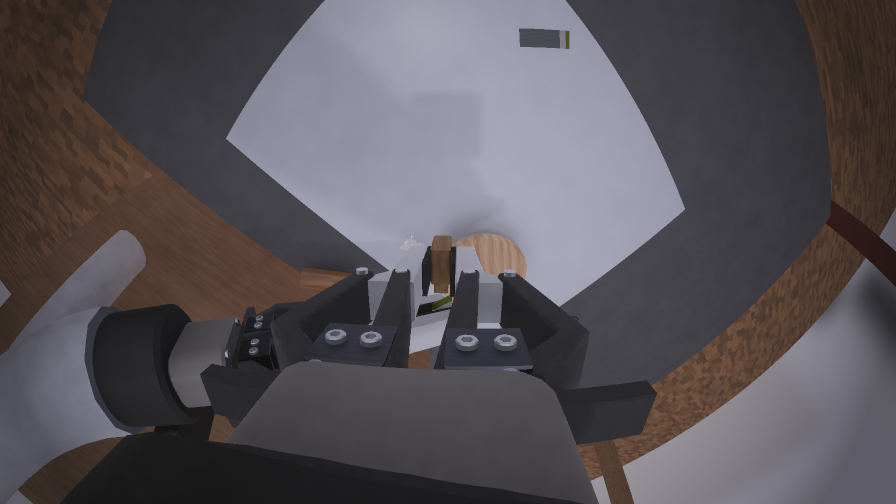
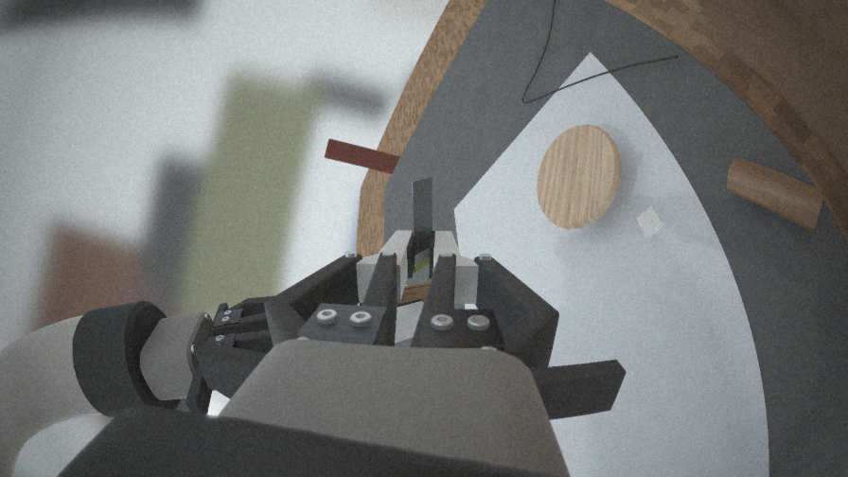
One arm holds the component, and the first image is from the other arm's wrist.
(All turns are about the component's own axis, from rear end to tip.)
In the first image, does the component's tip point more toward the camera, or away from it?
toward
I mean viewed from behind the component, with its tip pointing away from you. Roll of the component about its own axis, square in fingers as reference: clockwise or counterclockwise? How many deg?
30° clockwise
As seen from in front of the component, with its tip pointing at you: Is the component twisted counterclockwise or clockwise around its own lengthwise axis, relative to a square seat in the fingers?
counterclockwise
